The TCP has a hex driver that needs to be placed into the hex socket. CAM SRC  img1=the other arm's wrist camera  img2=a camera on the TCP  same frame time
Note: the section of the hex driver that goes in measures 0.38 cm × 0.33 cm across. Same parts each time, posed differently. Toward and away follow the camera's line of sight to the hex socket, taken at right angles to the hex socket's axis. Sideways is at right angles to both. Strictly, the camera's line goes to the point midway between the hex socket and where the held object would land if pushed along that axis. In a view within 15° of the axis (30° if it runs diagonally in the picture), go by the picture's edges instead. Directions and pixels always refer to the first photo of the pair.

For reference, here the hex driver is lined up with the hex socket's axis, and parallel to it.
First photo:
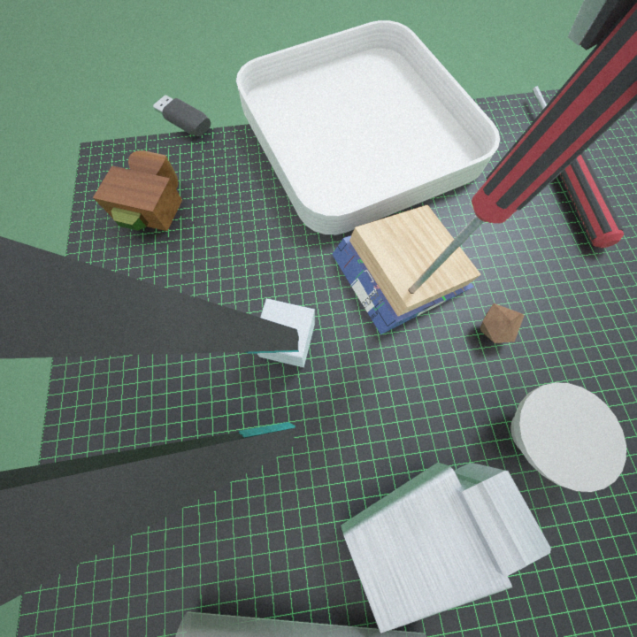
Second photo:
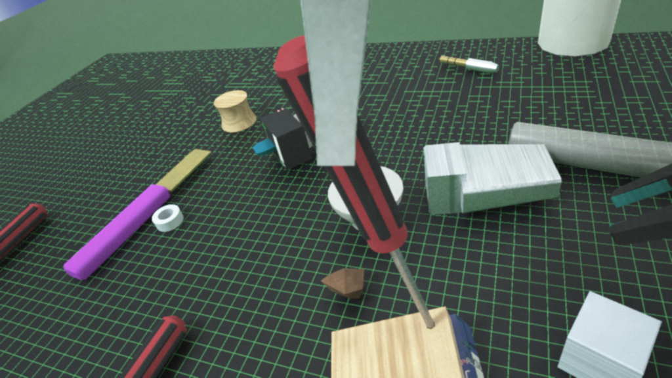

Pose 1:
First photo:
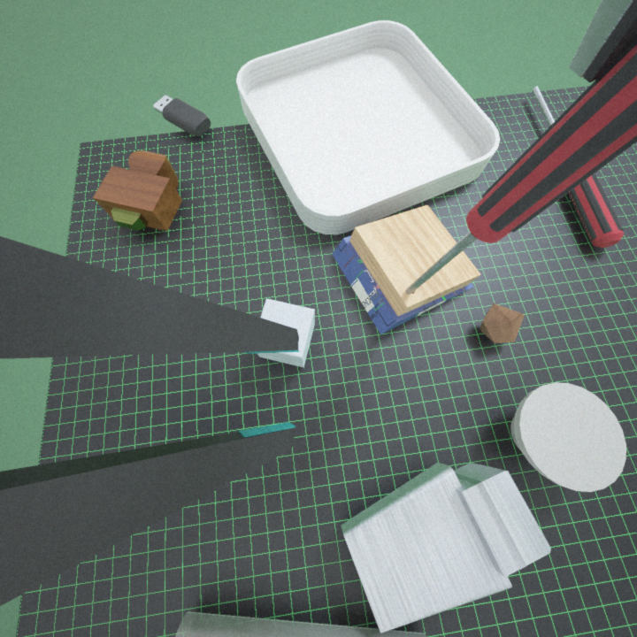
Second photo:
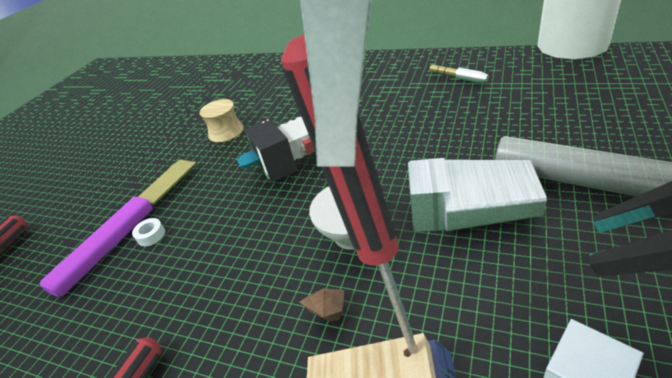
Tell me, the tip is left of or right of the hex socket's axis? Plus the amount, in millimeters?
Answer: left, 1 mm
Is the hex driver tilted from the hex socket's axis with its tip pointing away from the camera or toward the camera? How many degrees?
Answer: away, 6.0 degrees
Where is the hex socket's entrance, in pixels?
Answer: [411, 290]
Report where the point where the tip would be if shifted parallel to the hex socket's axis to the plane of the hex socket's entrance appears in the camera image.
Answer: [407, 292]

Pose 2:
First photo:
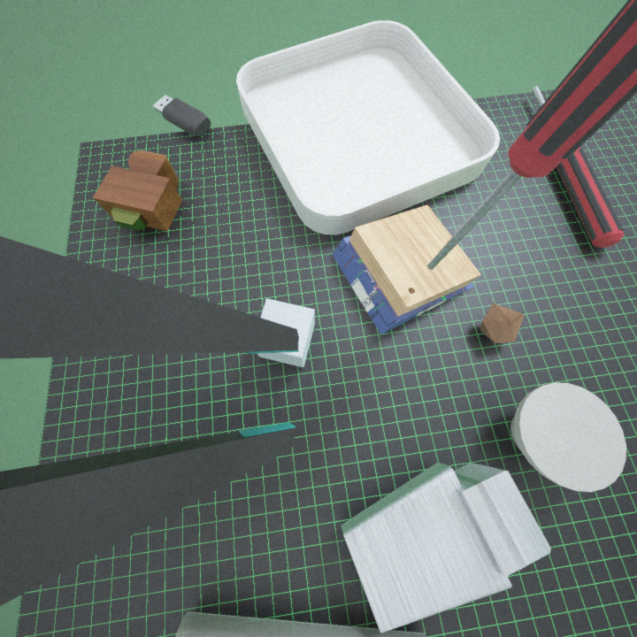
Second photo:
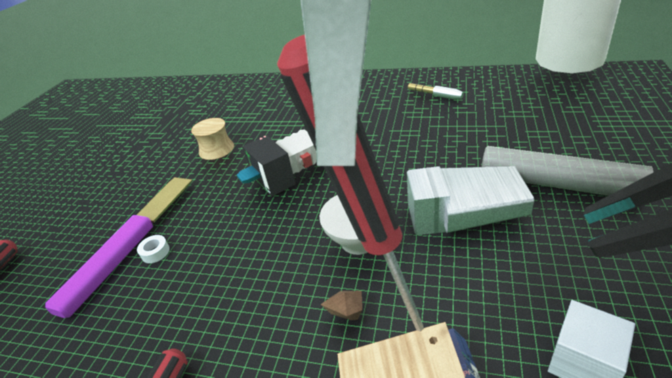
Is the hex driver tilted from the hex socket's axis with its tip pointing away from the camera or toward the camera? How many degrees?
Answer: 0.0 degrees
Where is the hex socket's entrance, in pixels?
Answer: [411, 290]
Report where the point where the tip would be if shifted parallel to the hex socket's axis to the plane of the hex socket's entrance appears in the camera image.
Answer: [413, 284]
